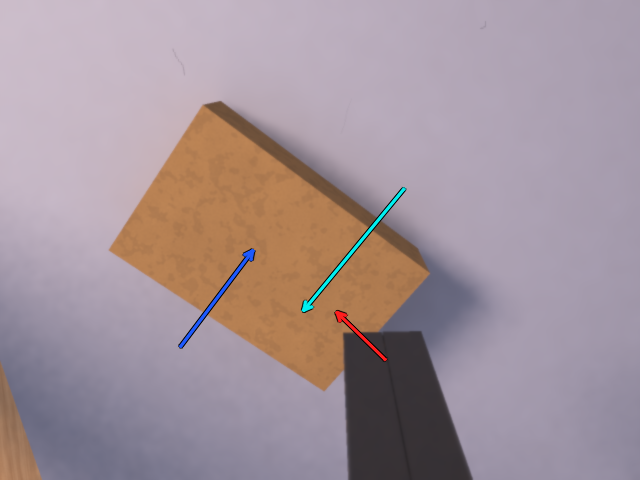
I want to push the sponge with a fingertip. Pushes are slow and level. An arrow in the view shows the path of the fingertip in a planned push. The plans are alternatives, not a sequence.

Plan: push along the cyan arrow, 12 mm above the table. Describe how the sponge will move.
It slides, and turns clockwise by about 45° (seen from above).

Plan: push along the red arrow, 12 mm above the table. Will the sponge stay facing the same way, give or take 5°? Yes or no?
Yes
